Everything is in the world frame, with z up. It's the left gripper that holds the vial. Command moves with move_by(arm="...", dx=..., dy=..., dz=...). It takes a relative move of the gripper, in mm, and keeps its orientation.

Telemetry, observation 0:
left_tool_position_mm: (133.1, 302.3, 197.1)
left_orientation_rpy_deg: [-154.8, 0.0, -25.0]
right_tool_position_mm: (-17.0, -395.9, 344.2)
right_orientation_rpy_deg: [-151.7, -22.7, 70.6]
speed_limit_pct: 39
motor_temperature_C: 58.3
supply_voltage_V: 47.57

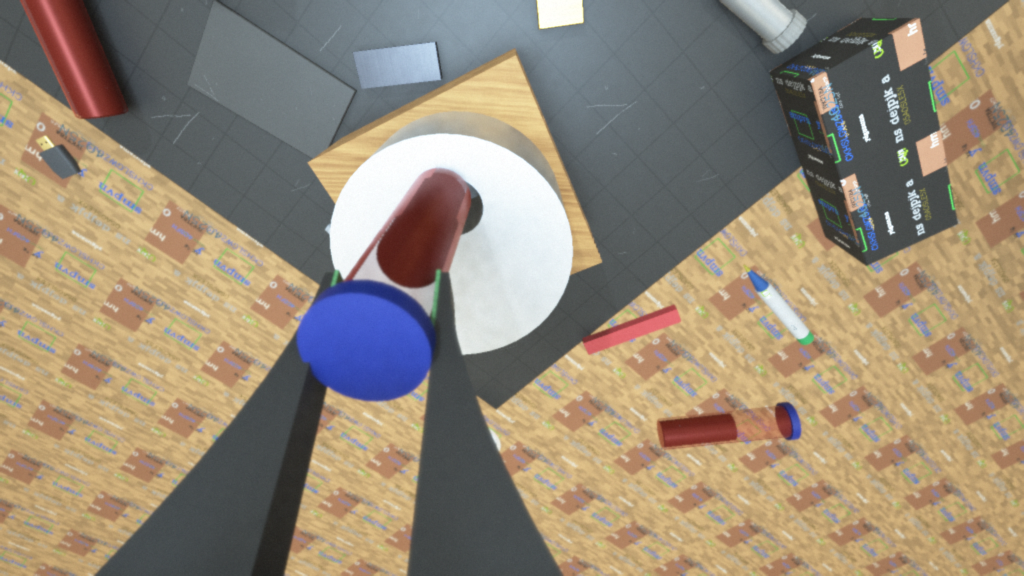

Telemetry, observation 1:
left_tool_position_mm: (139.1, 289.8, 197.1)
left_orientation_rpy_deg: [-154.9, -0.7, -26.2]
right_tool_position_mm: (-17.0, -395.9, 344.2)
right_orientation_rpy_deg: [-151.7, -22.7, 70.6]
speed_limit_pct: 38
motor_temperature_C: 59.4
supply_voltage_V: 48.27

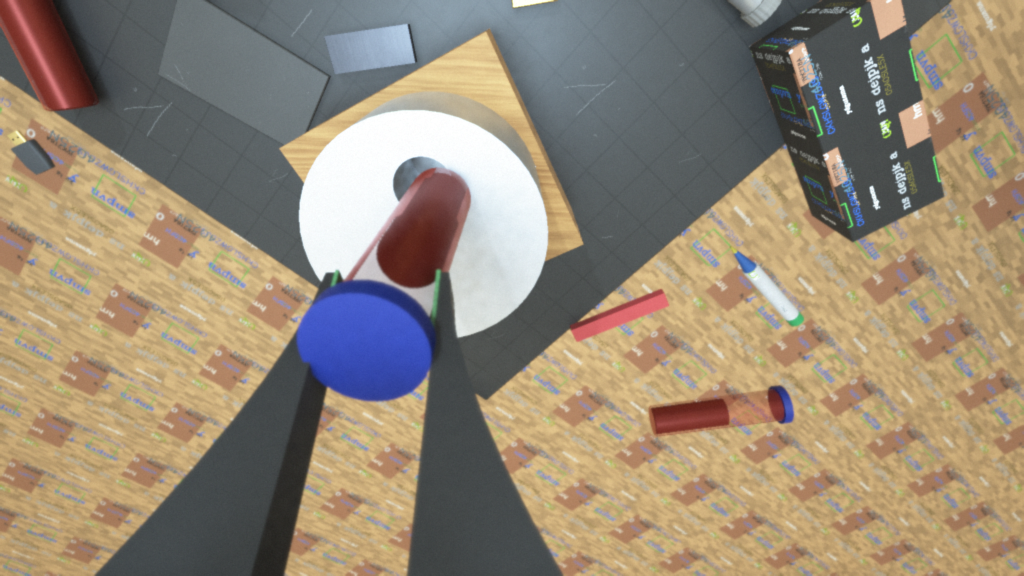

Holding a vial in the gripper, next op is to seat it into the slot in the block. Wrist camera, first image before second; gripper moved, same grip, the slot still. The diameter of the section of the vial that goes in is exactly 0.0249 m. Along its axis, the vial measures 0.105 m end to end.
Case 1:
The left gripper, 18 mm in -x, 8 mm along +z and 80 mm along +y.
move_by(arm="left", dx=-18.0, dy=80.0, dz=8.0)
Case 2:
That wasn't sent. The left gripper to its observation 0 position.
move_by(arm="left", dx=-6.0, dy=12.5, dz=0.0)
